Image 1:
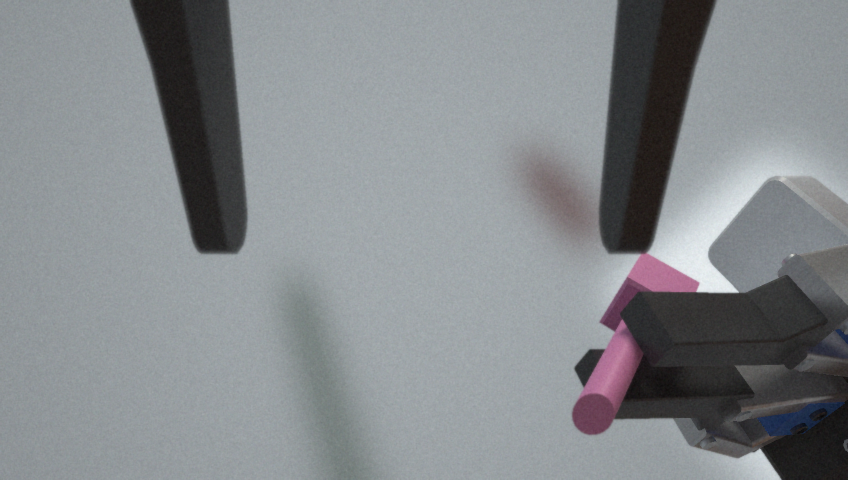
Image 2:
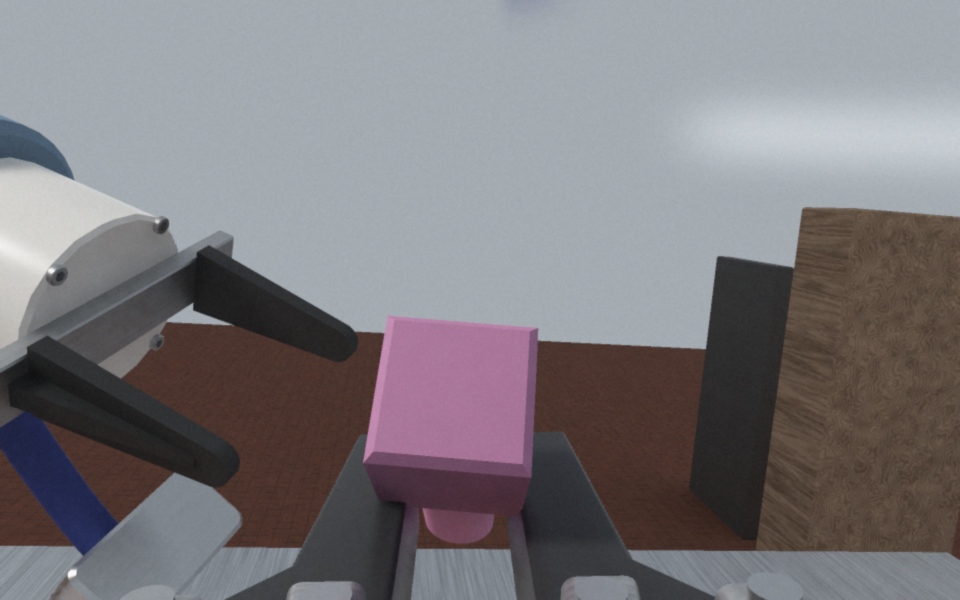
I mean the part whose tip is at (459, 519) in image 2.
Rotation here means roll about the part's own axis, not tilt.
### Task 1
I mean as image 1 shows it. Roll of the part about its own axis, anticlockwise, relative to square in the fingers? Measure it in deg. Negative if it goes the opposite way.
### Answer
6

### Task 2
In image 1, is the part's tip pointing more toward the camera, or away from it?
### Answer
Toward

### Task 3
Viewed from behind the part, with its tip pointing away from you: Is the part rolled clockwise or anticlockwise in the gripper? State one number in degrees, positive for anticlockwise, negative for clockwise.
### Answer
-6

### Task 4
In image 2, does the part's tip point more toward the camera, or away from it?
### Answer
Away
